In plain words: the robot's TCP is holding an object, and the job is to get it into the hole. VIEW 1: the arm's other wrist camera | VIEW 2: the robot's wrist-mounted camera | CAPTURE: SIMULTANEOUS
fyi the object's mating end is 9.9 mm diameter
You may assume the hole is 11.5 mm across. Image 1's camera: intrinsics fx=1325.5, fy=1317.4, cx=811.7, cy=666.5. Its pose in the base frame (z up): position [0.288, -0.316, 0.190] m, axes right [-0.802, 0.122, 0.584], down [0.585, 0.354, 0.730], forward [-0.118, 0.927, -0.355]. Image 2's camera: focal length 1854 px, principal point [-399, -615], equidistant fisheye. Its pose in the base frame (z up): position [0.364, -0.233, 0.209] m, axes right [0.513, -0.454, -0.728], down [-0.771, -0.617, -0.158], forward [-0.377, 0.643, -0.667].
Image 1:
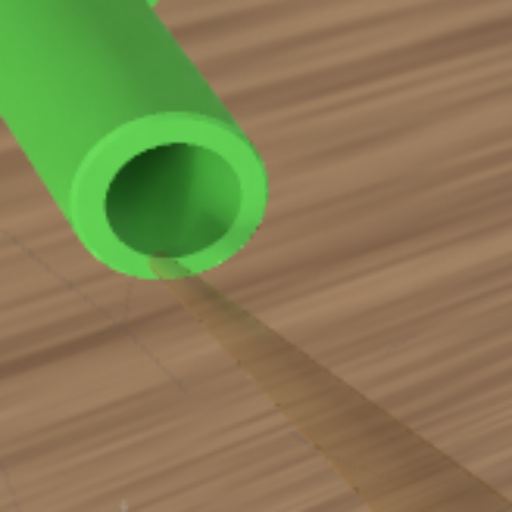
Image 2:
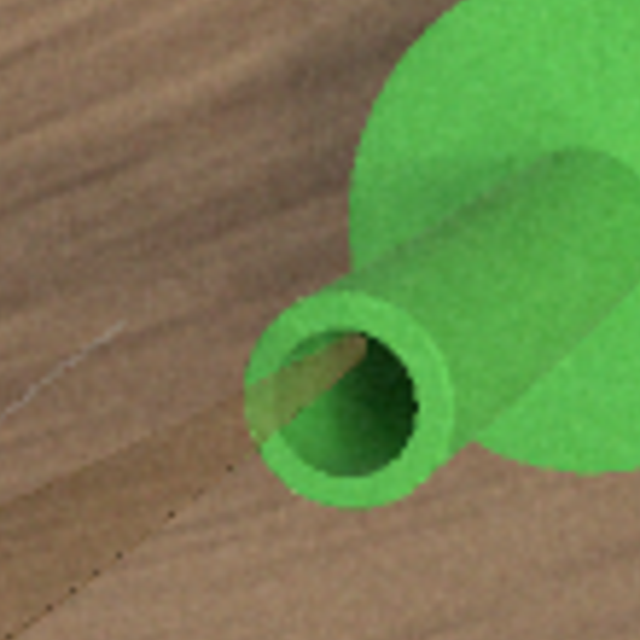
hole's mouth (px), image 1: [175, 202]
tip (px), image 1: [158, 261]
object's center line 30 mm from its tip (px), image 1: [367, 446]
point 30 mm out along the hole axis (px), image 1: [333, 431]
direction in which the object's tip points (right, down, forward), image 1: [-0.73, -0.60, 0.34]
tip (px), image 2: [355, 345]
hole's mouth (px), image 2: [343, 404]
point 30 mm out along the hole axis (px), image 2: [125, 545]
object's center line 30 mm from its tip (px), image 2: [77, 526]
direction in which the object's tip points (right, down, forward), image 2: [0.81, 0.00, 0.59]
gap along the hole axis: 1.5 mm
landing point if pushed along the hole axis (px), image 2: [364, 340]
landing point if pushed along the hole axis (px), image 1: [151, 250]
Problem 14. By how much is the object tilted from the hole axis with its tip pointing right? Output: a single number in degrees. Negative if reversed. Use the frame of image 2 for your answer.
+8
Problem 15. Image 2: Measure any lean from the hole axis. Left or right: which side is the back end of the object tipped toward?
Left
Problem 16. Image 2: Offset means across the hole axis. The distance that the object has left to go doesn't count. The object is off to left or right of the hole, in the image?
Right
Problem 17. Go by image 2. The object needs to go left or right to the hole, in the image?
Left
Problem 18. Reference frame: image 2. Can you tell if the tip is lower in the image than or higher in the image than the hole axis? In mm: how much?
higher, 5.0 mm
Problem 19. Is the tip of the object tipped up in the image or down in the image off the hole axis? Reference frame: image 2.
up
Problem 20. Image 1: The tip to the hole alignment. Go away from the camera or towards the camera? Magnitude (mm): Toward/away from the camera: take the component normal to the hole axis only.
towards, 3.3 mm
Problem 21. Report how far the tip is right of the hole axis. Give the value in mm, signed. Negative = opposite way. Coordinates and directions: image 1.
-4.0
